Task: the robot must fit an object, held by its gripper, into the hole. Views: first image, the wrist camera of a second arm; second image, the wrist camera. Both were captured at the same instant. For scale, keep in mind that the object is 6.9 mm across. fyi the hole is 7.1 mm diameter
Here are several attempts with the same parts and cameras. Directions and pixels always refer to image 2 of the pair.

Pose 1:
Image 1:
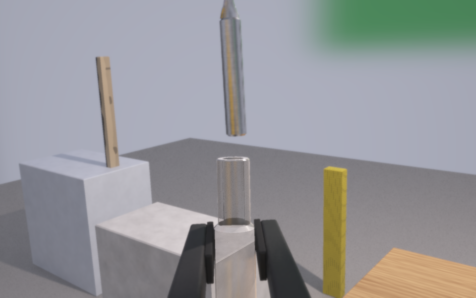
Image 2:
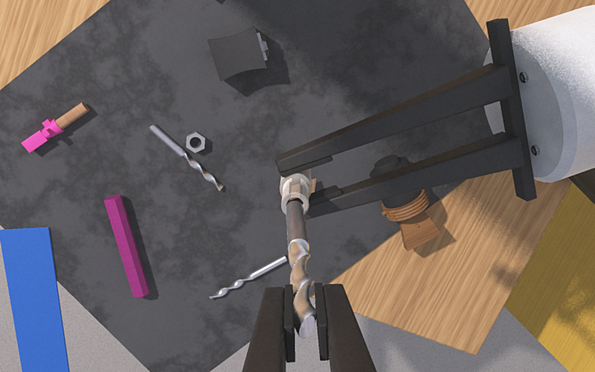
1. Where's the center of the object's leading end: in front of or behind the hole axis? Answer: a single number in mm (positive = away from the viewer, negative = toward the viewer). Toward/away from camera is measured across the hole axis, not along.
-1.4
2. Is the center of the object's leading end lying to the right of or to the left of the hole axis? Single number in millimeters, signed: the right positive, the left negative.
-0.1
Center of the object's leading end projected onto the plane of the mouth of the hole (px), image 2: (294, 202)
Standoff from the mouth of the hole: 7.6 mm

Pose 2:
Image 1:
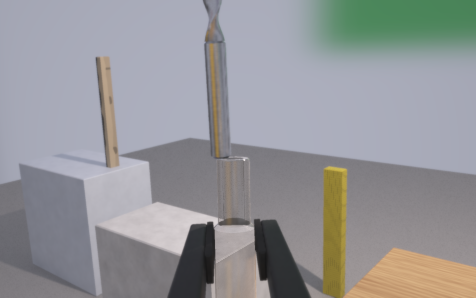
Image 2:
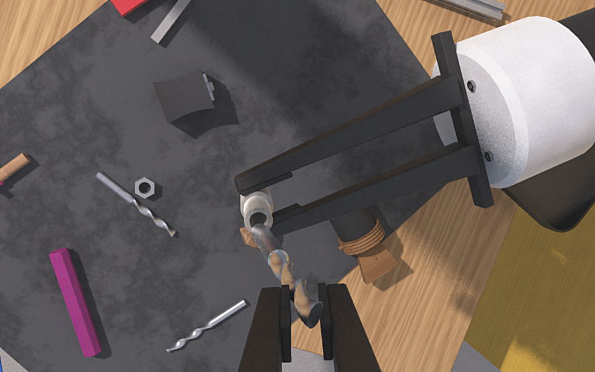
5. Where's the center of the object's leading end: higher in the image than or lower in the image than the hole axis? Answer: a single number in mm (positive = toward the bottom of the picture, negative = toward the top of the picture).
+4.0
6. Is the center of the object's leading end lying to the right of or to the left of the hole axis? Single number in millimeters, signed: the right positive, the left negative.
+0.4
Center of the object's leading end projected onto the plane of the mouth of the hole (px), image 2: (259, 231)
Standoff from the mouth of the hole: 0.5 mm
